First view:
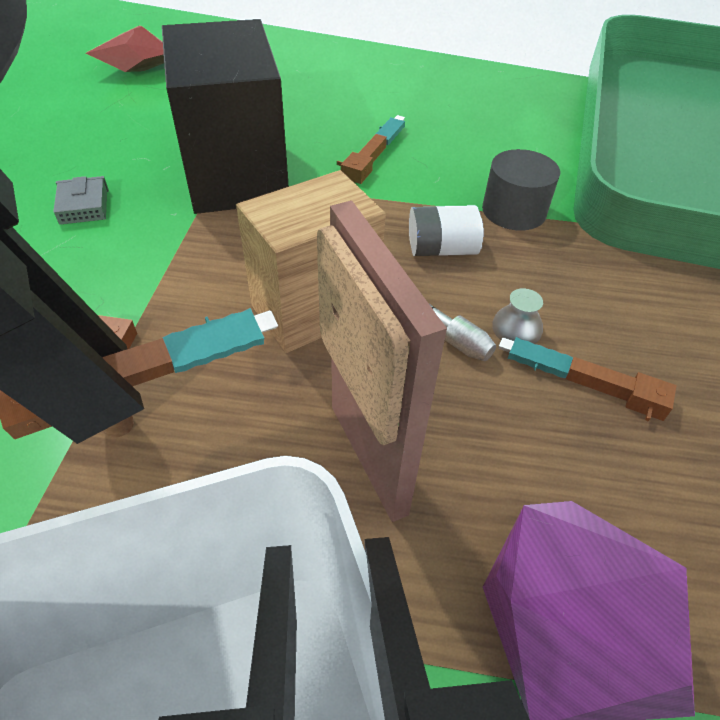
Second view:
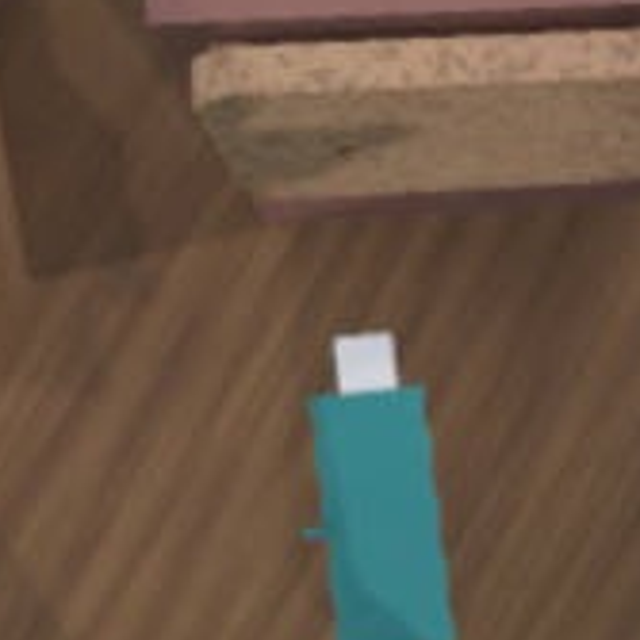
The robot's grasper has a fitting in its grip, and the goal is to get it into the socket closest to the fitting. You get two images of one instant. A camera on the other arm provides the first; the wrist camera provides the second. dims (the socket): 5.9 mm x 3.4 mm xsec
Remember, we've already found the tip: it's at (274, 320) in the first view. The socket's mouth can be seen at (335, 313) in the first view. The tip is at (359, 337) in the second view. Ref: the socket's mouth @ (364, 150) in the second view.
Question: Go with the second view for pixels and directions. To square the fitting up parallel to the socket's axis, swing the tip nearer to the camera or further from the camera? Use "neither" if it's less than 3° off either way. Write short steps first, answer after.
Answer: If it were straight, the fitting would be seen about 86° from end-on
It's seen about 84° from end-on
Its tail end leans 86 - 84 = 2° nearer to the camera, so its tip points further from the camera
Answer: neither
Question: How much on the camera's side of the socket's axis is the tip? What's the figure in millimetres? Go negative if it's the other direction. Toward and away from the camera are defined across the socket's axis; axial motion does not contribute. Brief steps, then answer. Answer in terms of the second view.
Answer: The second view: tip at (359, 337), socket at (364, 150)
The first view: tip at (274, 320), socket at (335, 313)
Let g be the gap along the axis, d the offset away from the second view's camera, and s the offset to the right in the second view
s ≈ -1.6 mm
In the second view it looks 17.8 mm out along the axis: 0.98 g + 0.21 d = 17.8
In the first view it looks -3.1 mm across the axis (down is positive): 0.66 d + 0.75 s = -3.1
Solving: g = 18.8 mm, d = -2.9 mm
Answer: +2.9
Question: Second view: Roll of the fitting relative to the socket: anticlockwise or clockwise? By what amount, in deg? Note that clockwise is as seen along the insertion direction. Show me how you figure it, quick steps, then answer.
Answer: Across its tip, its midline runs from (331, 340) to (386, 335)
Matched to the socket, that would run from (330, 341) to (388, 334)
So it's rolled about 17° clockwise
Answer: 17° clockwise
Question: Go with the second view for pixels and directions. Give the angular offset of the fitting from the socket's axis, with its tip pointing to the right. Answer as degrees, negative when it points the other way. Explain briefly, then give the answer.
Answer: Tip at (359, 337)
20 mm back along its center line: (384, 546)
If it were straight, that would be at (371, 547)
The difference has a component of 12.5 px to the right
At about 10.57 px/mm, that's 12.5 / 10.57 = 1.2 mm
Its tail end leans asin(1.2 / 20) = 3° that way, so its tip points to the left
Answer: -3
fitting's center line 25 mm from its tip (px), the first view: (190, 348)
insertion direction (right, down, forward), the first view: [0.91, -0.30, 0.29]
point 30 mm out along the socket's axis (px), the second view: (382, 452)
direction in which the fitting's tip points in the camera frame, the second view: [-0.13, -0.99, 0.08]
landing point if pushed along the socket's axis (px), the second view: (347, 144)
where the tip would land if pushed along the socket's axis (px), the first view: (333, 302)
